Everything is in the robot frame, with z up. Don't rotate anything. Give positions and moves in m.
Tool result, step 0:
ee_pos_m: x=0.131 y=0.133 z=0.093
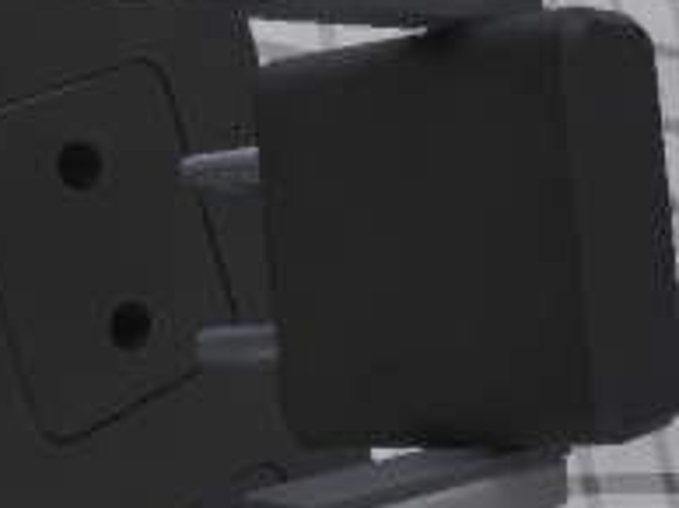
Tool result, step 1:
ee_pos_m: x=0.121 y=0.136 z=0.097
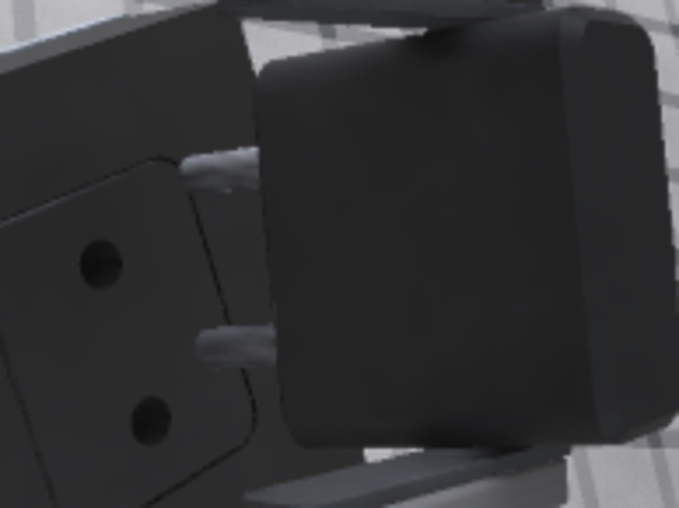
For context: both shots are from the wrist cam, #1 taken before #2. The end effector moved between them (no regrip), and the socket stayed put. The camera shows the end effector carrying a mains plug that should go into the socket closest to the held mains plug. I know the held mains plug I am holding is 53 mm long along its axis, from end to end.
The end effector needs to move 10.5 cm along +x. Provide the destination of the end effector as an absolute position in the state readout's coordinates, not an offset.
x=0.226 y=0.136 z=0.097

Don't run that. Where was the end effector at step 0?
x=0.131 y=0.133 z=0.093
